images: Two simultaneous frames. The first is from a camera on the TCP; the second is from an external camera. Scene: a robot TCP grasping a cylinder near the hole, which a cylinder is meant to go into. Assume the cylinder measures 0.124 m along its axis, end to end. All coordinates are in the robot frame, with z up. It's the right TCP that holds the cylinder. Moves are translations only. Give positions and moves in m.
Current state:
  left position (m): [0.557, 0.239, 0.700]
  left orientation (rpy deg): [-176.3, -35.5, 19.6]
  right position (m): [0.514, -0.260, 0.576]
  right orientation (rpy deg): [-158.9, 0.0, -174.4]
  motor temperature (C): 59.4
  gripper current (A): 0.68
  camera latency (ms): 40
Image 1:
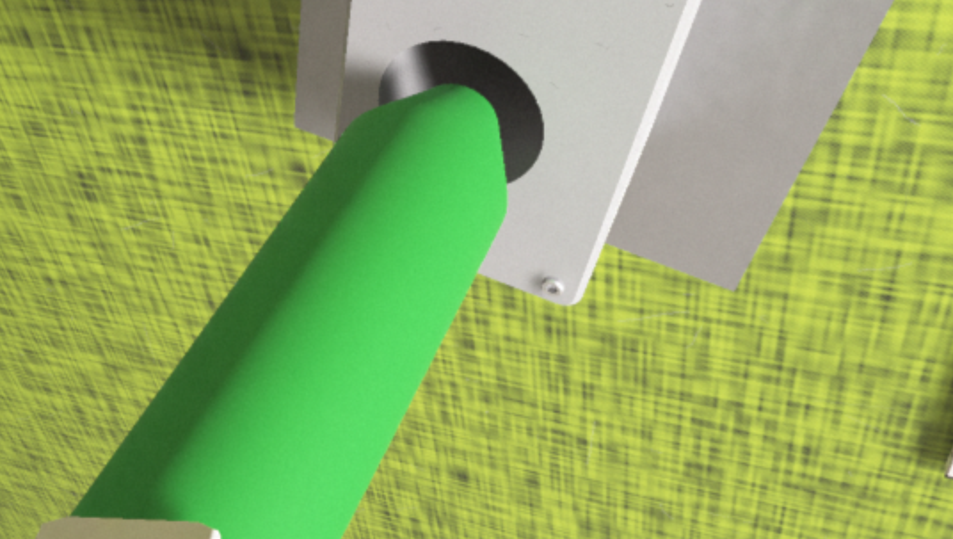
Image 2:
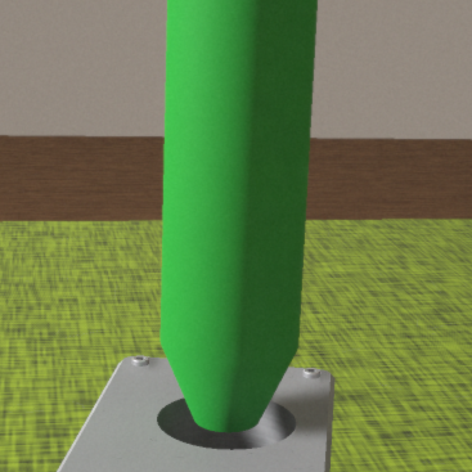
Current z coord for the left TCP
0.700
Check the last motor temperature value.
59.4 C
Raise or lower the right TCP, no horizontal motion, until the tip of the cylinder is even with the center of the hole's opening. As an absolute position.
[0.514, -0.260, 0.576]
